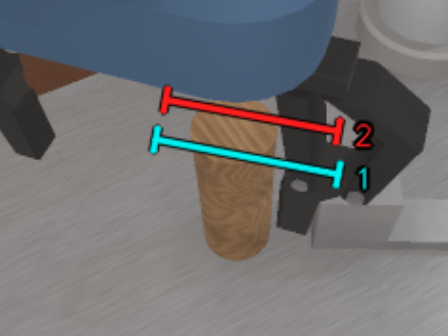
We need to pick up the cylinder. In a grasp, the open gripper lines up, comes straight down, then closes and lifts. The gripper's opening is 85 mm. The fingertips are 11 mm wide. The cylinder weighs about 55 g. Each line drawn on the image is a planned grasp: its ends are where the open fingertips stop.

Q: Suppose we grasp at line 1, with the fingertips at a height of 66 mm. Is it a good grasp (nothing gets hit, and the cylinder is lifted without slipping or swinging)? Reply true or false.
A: true
